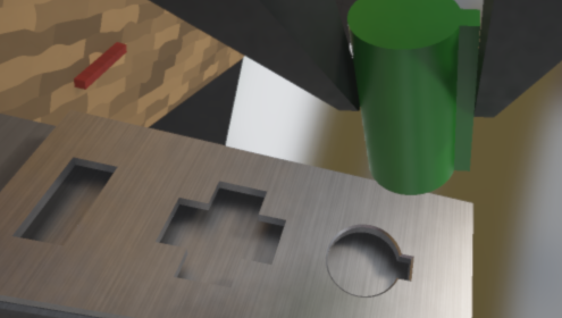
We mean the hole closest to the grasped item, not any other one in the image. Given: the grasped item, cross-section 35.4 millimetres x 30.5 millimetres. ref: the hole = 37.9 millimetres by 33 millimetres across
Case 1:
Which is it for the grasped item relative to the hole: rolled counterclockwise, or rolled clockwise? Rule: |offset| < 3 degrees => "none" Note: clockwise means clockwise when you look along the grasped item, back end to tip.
none

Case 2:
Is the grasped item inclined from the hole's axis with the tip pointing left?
no

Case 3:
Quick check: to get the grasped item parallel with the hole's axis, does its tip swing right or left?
left

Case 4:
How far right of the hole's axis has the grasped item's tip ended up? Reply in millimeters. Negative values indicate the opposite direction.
1.7

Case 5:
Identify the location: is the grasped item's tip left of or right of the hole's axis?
right

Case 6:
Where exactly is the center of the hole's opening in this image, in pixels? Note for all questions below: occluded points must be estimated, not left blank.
(365, 259)

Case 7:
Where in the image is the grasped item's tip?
(412, 159)

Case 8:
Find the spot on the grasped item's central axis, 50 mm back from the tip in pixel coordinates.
(406, 45)

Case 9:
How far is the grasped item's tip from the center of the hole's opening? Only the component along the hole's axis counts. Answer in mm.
75.3 mm

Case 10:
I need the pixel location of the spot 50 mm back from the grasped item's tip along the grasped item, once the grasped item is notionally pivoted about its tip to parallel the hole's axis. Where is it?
(458, 53)

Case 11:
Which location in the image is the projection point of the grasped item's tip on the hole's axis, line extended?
(407, 158)
